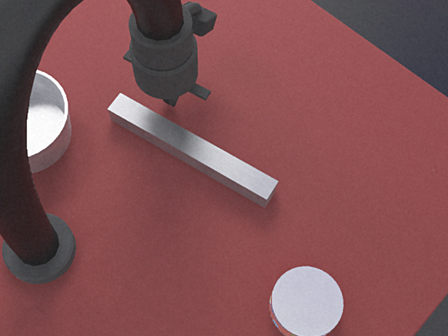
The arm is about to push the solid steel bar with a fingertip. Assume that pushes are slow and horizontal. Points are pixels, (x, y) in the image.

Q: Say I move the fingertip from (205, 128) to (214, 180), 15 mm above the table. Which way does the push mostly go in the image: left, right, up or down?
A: down

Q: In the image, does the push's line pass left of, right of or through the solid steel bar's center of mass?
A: Right of it

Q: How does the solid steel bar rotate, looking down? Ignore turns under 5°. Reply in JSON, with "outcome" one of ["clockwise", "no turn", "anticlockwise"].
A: {"outcome": "clockwise"}
